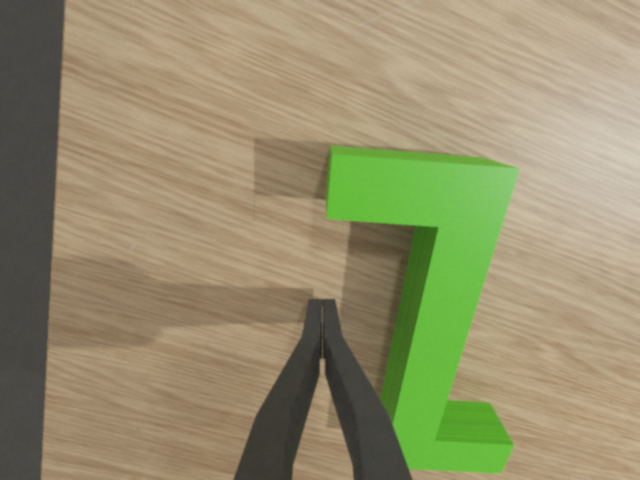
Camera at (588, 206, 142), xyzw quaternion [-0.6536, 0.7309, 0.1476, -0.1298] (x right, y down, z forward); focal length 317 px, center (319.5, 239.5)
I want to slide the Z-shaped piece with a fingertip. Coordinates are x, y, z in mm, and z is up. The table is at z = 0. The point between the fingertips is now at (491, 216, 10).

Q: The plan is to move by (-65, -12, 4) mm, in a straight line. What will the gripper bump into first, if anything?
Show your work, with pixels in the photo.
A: Path of the gripper's tip: (322, 316) to (355, 412)
Height above the table: 10 mm to 13 mm
Nothing is in the way.
Answer: Nothing
